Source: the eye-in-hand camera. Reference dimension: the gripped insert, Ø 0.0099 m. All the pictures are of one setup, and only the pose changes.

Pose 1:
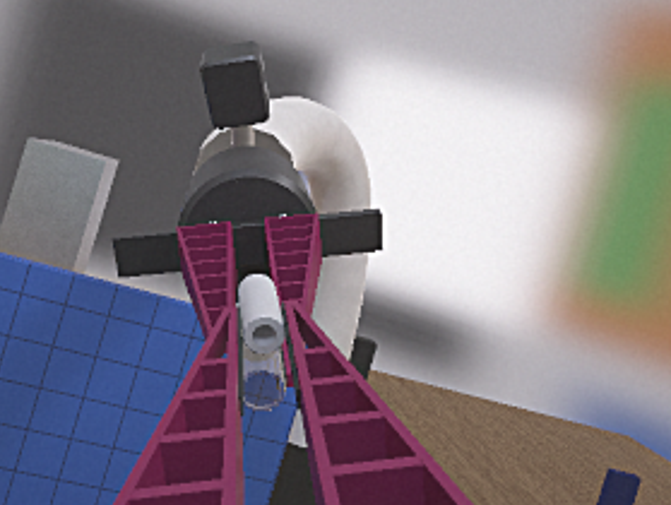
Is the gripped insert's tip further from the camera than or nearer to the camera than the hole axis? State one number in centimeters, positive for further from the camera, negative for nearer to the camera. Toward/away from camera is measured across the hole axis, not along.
-3.37

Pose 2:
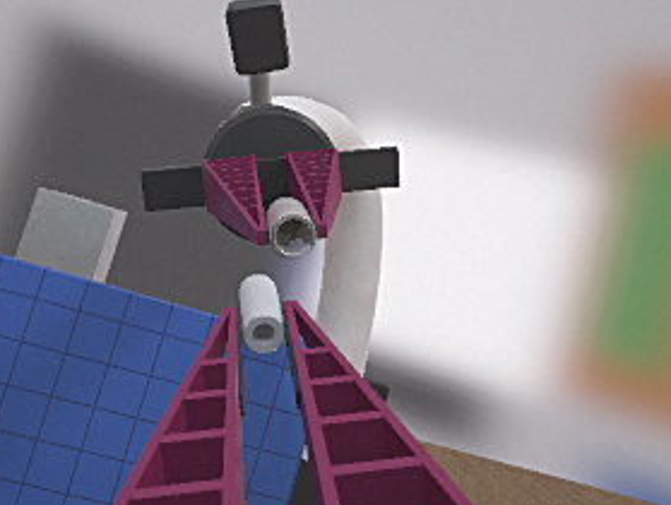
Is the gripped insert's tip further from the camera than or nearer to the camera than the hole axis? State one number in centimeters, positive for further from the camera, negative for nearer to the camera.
0.66

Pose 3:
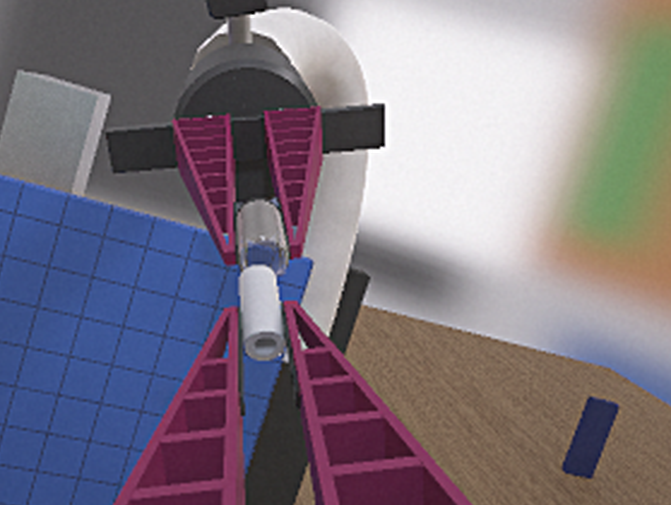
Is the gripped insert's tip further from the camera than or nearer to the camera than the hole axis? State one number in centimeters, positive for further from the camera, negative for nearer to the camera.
0.07

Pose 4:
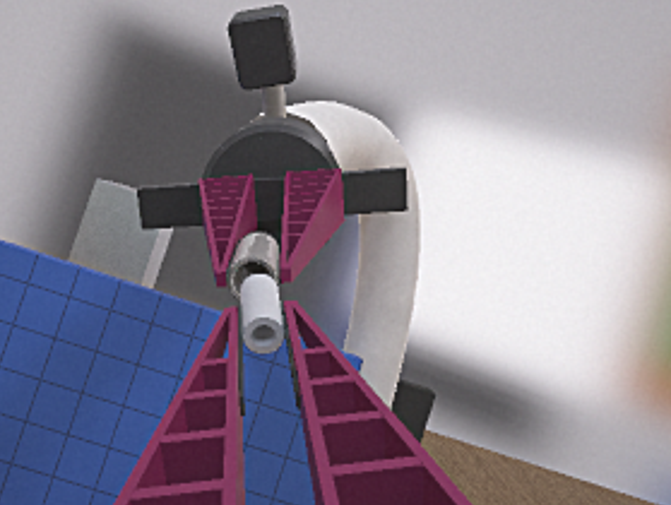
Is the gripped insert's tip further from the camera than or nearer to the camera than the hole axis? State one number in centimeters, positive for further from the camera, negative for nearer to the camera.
-0.11

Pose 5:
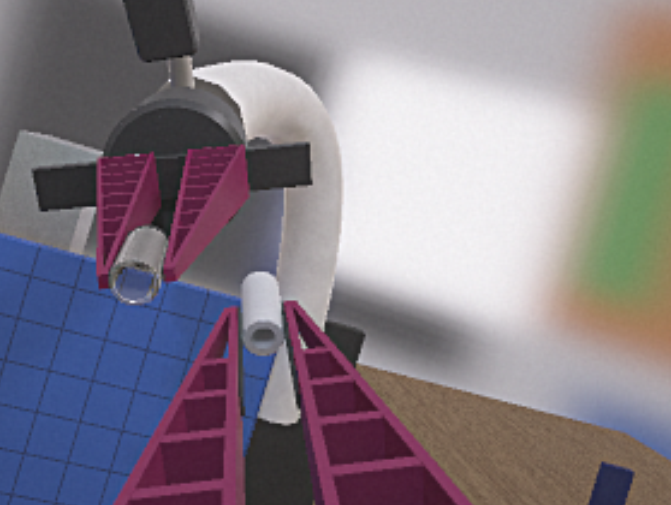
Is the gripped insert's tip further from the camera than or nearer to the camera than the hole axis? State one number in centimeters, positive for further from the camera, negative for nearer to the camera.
-0.73

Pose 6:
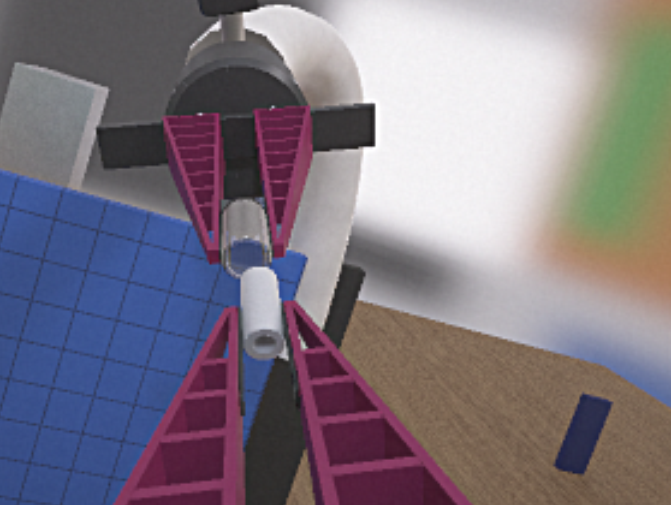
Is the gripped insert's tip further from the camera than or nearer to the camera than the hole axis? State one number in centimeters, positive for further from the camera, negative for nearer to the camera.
0.07

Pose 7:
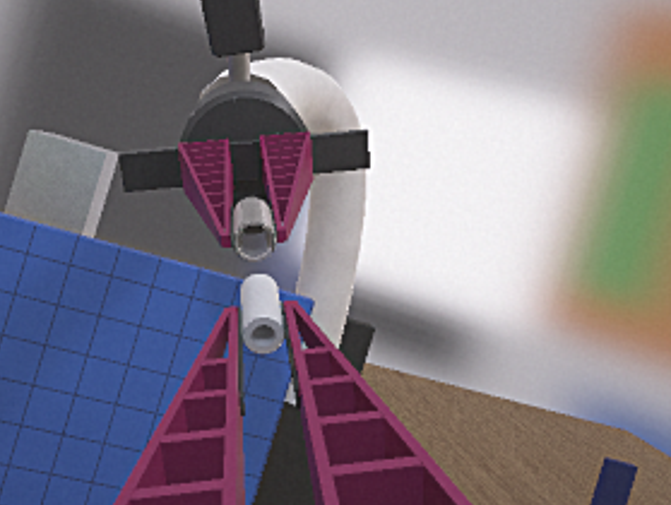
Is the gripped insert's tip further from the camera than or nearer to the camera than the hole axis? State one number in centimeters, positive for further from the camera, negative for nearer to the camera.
0.00

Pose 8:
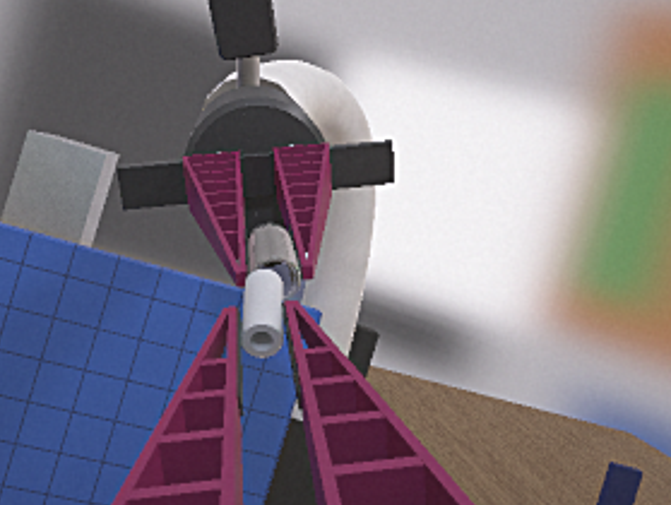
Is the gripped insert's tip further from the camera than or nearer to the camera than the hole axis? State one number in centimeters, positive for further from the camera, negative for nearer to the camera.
-0.21
